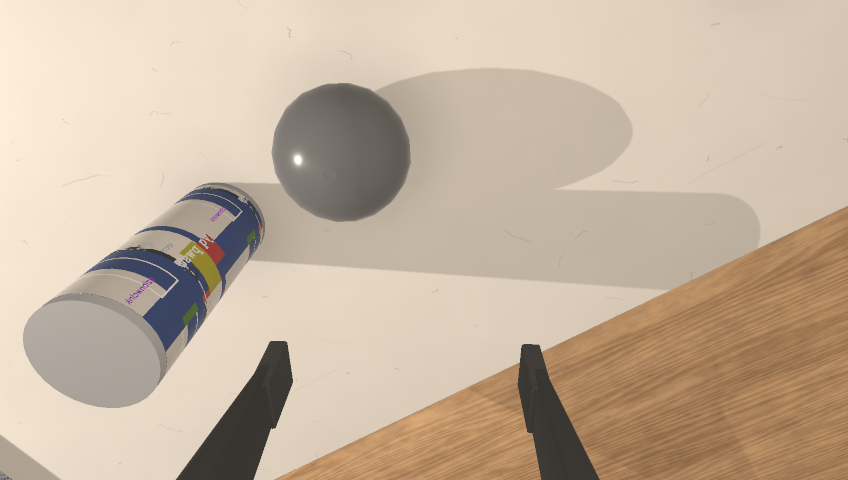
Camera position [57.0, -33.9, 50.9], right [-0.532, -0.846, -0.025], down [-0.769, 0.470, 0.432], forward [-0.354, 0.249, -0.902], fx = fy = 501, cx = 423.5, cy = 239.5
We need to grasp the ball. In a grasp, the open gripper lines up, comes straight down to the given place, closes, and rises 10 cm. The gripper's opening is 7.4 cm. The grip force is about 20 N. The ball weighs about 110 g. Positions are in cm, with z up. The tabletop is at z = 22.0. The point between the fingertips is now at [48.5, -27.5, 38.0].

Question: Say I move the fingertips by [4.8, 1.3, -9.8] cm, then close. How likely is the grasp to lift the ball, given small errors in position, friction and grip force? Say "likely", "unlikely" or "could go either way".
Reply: unlikely

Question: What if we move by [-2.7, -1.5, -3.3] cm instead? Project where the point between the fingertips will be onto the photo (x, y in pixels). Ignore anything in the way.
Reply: [477, 340]

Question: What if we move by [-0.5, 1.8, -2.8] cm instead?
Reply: [377, 343]

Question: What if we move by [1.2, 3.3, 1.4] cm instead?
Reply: [290, 409]

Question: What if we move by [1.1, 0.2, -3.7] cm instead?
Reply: [390, 282]

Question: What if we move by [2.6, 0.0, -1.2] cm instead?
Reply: [362, 284]

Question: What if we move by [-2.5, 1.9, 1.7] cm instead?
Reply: [393, 474]

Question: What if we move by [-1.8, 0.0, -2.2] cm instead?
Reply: [433, 356]
